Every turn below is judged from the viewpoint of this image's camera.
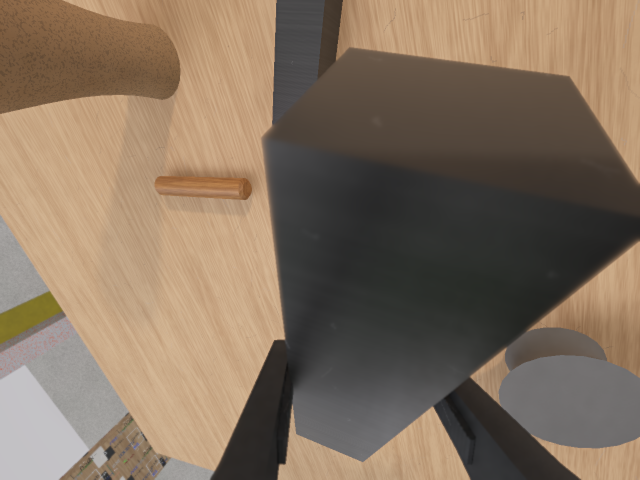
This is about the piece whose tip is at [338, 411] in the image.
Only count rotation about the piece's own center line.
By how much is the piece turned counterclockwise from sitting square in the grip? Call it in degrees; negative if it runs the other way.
-19
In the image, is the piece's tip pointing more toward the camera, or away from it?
Away
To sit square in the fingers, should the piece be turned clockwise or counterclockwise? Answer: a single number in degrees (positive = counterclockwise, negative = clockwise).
19
